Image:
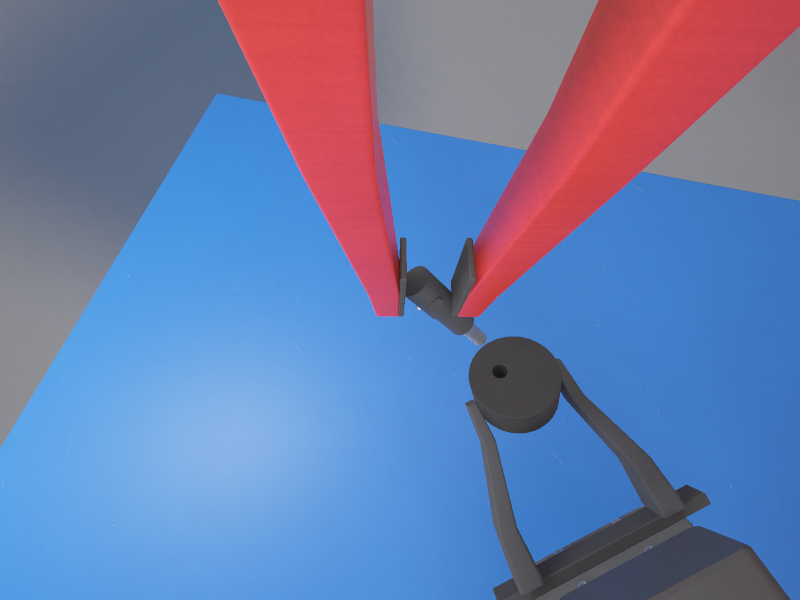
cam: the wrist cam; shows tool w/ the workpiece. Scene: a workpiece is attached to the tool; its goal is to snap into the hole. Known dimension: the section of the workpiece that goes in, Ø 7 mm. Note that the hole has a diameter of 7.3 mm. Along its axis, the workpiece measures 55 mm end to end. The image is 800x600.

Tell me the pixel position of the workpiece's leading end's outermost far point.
(479, 333)

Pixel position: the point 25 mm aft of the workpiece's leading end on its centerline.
(453, 315)

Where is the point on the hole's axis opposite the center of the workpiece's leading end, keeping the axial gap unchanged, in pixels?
(498, 357)

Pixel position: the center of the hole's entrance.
(500, 370)

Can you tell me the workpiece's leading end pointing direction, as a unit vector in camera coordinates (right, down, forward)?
[0.60, 0.48, 0.64]

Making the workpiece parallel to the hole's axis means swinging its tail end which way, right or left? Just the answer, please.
Right

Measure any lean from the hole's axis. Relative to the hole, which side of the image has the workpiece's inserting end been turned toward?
Right

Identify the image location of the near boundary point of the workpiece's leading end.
(481, 345)

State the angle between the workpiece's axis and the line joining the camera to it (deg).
37.3°

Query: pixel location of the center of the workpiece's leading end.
(480, 339)

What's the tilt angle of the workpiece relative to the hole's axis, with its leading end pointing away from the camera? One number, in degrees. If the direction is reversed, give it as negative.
1.0

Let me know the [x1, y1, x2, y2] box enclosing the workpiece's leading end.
[474, 332, 487, 345]

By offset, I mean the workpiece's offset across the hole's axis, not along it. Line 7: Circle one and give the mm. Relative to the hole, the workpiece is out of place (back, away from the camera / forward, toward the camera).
Back, away from the camera, 10.8 mm
